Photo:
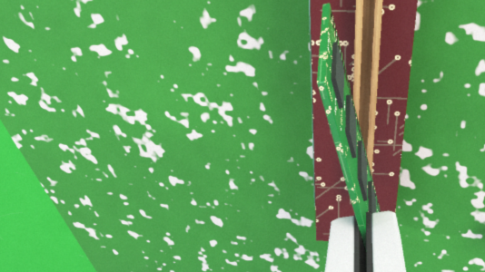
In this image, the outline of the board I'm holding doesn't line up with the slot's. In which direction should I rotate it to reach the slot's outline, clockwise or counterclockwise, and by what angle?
Clockwise, 13°.
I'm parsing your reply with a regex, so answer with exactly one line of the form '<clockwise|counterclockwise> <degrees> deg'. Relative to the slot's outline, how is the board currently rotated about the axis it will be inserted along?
counterclockwise 13 deg
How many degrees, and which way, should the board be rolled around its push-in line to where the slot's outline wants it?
13° clockwise.
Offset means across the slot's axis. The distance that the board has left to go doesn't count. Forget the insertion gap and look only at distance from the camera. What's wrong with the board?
Too far from the camera.
